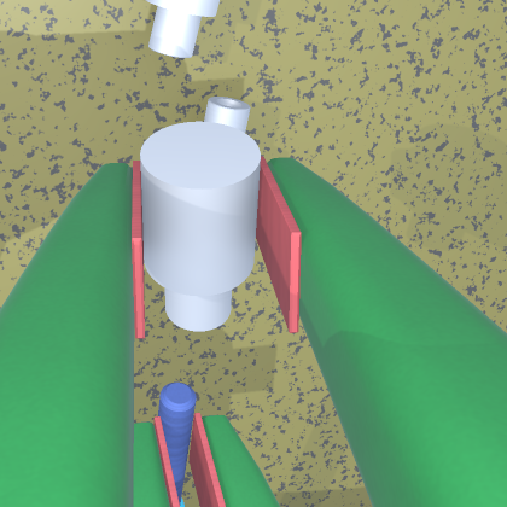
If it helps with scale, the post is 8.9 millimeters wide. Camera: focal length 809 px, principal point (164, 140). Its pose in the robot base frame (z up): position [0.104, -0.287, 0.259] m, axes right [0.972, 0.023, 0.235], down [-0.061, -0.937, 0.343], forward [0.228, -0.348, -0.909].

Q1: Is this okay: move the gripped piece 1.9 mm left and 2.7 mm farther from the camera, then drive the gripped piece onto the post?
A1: Not yet. Tilt the gripped piece's tail end 5° right, pivoting on its leading end. Then make that move, and guide it straight on.
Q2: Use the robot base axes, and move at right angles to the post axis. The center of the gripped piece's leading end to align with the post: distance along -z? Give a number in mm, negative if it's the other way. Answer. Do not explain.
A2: 3.1
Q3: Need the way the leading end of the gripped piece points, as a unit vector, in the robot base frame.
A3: [0.09, -0.97, -0.21]
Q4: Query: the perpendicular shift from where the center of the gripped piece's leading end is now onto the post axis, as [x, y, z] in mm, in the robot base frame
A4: [-0.8, 0.7, -3.1]
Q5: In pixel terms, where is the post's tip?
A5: (178, 393)
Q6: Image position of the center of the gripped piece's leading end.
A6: (198, 307)
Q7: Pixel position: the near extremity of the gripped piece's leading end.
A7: (195, 332)
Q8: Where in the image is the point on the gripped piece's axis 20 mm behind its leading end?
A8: (199, 238)
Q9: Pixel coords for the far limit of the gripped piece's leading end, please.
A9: (201, 285)
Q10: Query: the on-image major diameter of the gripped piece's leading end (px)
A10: 65
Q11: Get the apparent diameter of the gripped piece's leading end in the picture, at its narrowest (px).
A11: 47
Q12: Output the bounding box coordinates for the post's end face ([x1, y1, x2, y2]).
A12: [165, 382, 191, 403]
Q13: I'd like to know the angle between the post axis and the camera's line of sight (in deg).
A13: 40
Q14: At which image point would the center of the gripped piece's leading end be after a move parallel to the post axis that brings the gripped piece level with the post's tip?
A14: (184, 403)
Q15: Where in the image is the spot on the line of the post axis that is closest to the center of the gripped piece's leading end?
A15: (191, 298)
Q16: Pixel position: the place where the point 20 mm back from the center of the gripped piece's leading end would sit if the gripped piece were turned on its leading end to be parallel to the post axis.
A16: (207, 238)
